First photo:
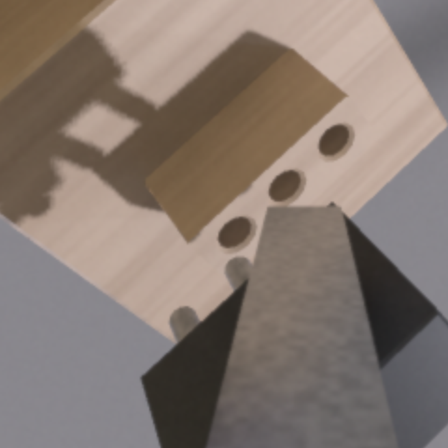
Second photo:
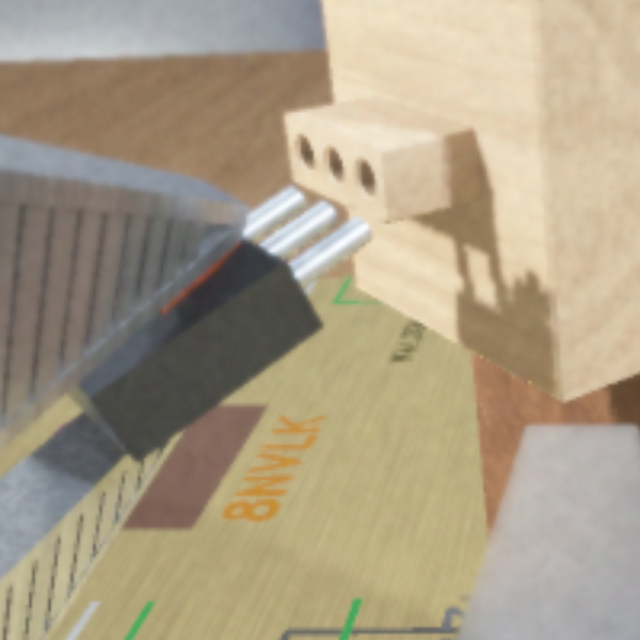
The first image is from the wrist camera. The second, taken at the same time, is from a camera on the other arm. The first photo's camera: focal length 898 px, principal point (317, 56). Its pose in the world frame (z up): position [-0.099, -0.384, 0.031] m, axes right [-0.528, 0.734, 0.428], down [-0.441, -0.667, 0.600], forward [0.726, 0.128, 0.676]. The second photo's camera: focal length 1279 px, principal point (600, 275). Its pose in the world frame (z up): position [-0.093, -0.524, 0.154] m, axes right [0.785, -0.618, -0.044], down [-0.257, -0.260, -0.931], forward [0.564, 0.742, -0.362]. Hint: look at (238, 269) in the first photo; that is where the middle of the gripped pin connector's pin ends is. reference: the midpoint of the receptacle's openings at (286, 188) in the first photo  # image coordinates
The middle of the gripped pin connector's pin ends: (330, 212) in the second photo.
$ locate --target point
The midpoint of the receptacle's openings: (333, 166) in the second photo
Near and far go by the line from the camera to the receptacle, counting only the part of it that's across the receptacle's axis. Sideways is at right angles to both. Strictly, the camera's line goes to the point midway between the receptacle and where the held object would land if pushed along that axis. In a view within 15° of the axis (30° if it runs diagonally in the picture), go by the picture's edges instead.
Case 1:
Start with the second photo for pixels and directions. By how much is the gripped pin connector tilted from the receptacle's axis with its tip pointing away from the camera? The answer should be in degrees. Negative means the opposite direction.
-6

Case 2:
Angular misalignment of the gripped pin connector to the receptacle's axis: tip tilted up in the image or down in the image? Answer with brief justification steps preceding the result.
Tip at (330, 212)
30 mm back along its center line: (103, 368)
If it were straight, that would be at (64, 279)
The difference has a component of 97.4 px down in the image
At about 9.64 px/mm, that's 97.4 / 9.64 = 10.1 mm
Its back end leans asin(10.1 / 30) = 20° that way, so its tip points up in the image
Answer: up

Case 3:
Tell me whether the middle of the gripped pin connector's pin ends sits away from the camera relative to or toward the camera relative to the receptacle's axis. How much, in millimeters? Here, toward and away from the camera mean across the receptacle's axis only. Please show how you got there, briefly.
The second photo: tip at (330, 212), receptacle at (333, 166)
The first photo: tip at (238, 269), receptacle at (286, 188)
Let g be the gap along the axis, d the offset away from the second photo's camera, and s the offset downward in the second photo
s ≈ 5.2 mm
In the second photo it looks 1.7 mm out along the axis: 0.91 g + 0.41 d - 0.01 s = 1.7
In the first photo it looks -10.0 mm across the axis (right is positive): 0.95 d - 0.3 s = -10.0
Solving: g = 5.9 mm, d = -8.9 mm
Answer: toward, 8.9 mm

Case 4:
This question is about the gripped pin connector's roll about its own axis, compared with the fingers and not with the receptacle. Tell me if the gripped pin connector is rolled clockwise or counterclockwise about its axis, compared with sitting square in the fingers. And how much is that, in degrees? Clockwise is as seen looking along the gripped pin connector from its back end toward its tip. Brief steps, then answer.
Across its tip, its midline runs from (324, 202) to (335, 222)
Square in the fingers, that would run from (328, 204) to (331, 219)
So it's rolled about 29° counterclockwise
Answer: counterclockwise, 29°

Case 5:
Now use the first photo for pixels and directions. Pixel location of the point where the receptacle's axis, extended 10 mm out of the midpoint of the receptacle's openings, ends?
(332, 237)

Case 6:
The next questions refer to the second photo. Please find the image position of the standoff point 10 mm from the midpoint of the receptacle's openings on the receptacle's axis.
(257, 184)

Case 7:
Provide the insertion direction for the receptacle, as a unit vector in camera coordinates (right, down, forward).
[0.79, -0.26, 0.56]

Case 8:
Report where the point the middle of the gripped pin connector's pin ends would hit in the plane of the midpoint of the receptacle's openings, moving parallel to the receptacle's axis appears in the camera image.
(375, 200)

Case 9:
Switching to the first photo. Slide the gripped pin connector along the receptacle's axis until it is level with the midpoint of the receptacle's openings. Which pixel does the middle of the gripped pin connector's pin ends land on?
(214, 238)
